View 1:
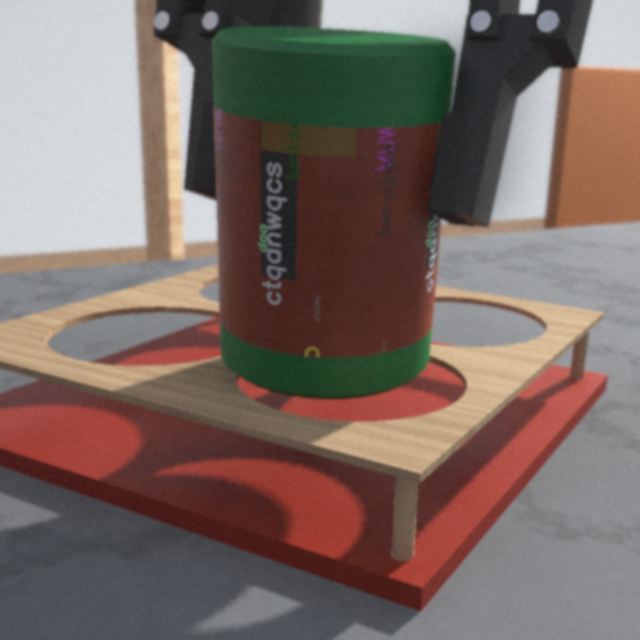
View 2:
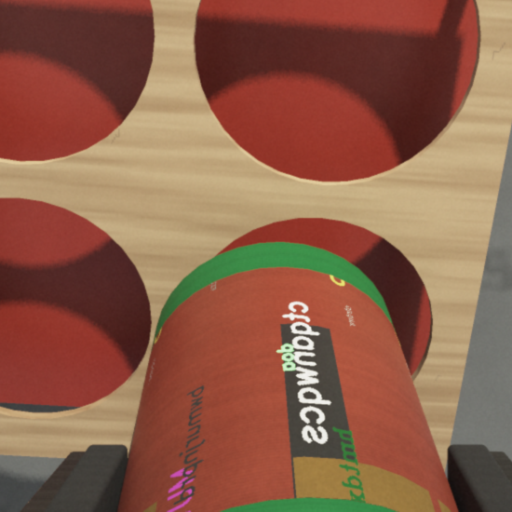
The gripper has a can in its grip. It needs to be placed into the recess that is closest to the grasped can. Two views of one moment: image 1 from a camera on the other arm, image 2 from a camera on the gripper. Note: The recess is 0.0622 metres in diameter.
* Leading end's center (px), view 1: (325, 356)
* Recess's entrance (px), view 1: (352, 377)
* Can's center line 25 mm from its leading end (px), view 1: (328, 268)
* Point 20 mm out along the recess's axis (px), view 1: (354, 305)
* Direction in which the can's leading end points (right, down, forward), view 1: [-0.05, 0.91, 0.42]
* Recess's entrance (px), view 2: (308, 331)
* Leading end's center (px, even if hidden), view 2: (274, 339)
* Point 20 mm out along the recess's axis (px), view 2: (313, 384)
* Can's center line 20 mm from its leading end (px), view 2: (278, 401)
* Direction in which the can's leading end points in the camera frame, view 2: [-0.06, -0.38, 0.92]
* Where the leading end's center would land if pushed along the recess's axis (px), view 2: (274, 329)
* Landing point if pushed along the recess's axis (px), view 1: (325, 370)
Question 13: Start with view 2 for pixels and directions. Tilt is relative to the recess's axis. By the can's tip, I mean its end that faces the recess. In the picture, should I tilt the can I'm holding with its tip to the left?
No
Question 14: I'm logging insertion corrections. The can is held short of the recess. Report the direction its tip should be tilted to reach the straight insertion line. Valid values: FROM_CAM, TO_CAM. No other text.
FROM_CAM
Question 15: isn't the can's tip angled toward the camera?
yes
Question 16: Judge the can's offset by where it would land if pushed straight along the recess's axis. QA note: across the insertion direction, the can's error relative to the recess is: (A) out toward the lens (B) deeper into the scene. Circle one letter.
A
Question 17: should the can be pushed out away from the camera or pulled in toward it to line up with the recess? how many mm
pushed out away from the camera, 1.0 mm
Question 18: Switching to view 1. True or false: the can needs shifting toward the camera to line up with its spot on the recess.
True
